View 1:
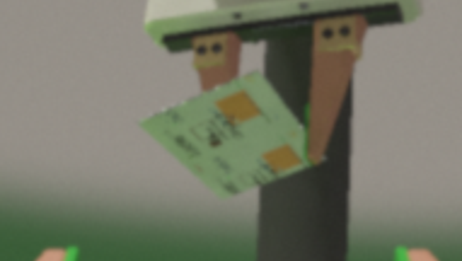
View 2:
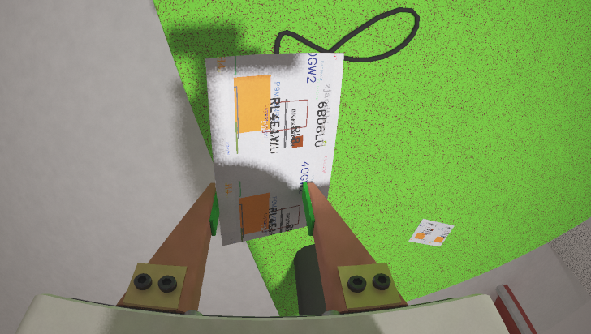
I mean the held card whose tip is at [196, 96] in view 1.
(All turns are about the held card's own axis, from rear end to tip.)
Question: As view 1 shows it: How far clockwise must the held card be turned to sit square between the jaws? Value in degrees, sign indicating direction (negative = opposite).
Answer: +19
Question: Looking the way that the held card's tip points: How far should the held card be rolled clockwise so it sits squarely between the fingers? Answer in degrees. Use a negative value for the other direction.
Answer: -19
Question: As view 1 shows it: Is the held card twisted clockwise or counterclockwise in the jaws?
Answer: counterclockwise
